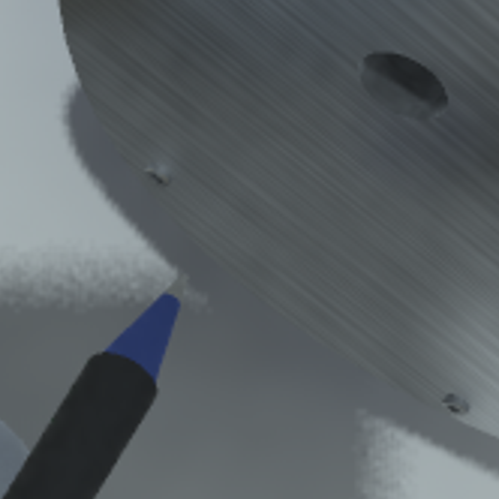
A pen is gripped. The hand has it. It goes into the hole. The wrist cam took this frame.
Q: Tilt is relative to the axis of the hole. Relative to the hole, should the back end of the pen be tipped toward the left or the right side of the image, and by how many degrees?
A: Toward the left side, 3 degrees
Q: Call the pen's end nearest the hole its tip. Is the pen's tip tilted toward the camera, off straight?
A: No.
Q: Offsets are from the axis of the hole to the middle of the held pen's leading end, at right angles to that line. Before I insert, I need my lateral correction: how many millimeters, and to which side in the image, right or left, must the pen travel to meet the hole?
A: 8.2 mm, right
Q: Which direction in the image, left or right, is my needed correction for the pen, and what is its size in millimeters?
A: Right, 8.2 mm
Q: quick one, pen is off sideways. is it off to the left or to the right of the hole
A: to the left
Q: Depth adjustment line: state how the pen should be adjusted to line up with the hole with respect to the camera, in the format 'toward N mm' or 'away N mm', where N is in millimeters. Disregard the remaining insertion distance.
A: toward 19.8 mm
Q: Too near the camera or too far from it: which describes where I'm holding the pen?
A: Too far from it.
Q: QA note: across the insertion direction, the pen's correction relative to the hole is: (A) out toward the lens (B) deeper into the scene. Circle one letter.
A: A
